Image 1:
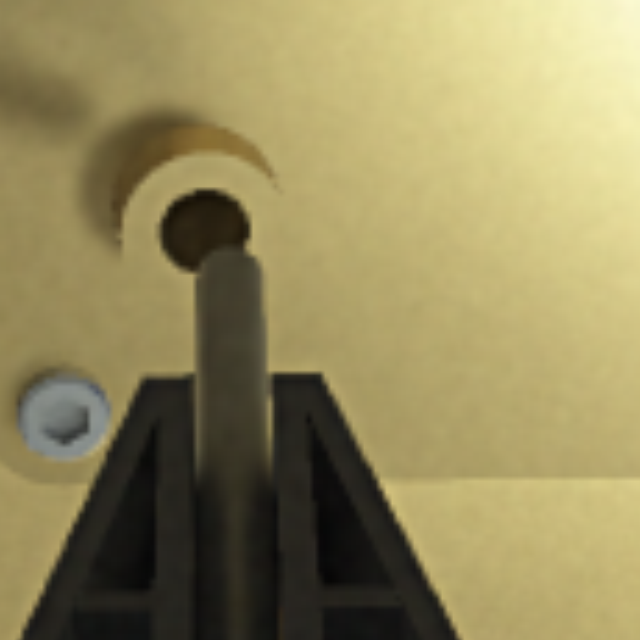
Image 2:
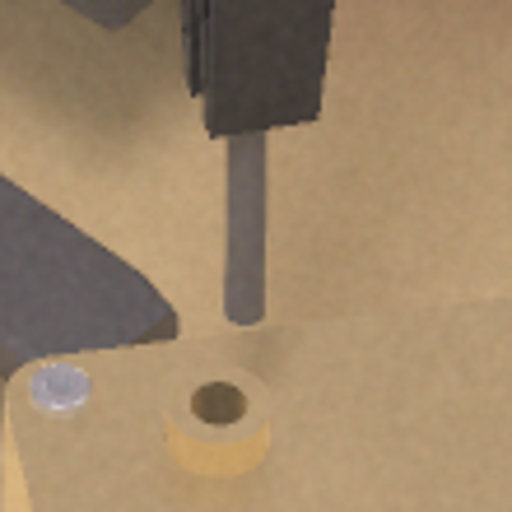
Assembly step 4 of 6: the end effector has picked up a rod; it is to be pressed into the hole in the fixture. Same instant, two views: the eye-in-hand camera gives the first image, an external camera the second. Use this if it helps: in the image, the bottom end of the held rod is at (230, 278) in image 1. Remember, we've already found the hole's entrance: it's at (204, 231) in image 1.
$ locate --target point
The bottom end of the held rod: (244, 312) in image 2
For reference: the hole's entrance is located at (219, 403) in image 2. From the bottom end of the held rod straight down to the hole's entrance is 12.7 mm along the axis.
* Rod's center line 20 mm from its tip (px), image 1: (233, 425)
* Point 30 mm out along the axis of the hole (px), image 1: (271, 439)
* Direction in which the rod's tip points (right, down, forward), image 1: [0.02, -0.31, 0.95]
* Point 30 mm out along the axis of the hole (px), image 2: (229, 191)
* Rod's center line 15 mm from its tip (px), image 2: (246, 192)
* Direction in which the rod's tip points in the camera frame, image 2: [0.00, 0.71, 0.71]
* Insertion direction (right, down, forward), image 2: [-0.02, 0.62, 0.78]
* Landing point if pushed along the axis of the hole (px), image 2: (240, 400)
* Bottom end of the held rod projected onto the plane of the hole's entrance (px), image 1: (203, 199)
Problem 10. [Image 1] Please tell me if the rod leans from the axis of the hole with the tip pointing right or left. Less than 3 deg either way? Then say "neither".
Right
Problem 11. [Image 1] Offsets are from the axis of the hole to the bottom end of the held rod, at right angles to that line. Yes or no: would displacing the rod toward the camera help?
No
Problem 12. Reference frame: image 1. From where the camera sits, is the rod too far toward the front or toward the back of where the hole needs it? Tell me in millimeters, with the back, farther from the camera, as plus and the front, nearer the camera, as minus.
-2.1 mm
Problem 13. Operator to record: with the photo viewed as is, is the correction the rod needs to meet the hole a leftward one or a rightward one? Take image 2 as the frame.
Leftward
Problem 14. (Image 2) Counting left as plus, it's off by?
-2.1 mm
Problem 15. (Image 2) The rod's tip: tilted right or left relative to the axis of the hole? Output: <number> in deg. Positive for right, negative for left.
2
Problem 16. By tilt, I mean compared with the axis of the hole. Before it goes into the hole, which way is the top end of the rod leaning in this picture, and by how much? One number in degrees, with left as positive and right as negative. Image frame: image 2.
2°
